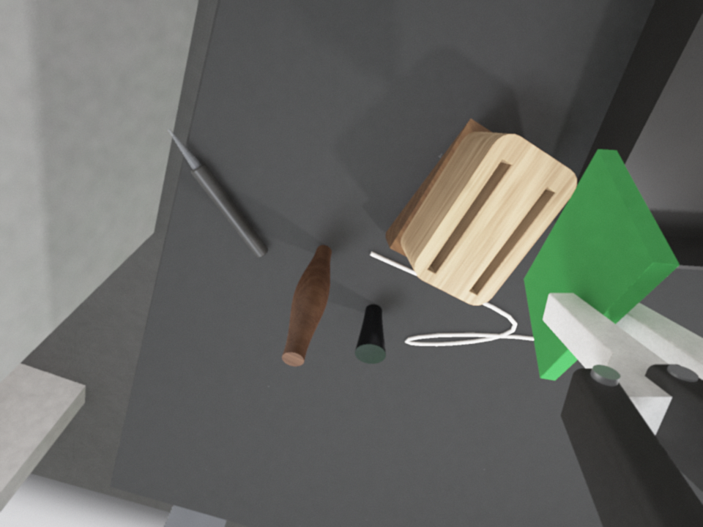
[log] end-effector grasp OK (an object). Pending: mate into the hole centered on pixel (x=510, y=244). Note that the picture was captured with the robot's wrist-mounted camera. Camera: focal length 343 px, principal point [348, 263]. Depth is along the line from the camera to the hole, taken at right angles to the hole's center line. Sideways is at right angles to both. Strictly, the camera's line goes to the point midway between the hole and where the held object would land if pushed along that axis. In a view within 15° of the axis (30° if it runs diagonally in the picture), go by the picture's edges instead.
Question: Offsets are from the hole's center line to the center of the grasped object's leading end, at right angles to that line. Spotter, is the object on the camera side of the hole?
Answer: Yes
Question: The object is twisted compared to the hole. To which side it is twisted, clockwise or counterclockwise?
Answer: Counterclockwise
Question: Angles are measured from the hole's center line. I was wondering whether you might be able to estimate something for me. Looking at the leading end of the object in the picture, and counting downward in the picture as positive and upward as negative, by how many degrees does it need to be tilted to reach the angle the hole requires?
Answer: +30°
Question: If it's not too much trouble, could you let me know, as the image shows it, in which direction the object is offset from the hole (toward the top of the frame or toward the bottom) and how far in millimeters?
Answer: Toward the top of the frame, 18 mm
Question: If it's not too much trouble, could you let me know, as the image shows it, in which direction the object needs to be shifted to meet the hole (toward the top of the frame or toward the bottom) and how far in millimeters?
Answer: Toward the bottom of the frame, 18 mm
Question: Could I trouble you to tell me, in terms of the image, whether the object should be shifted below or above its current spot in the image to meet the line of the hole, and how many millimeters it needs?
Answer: Below, 18 mm
